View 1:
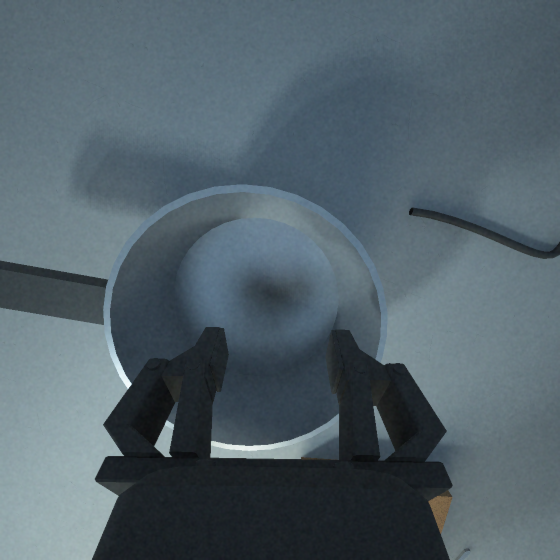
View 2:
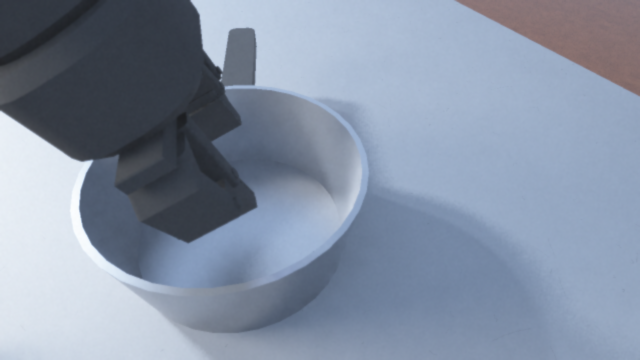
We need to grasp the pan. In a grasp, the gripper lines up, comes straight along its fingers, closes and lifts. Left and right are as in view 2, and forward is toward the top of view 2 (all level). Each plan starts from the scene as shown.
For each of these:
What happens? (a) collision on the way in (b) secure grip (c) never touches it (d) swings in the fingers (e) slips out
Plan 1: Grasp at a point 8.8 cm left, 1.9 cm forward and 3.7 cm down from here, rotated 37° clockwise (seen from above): a
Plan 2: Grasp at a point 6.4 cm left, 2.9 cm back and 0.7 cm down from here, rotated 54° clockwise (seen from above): c
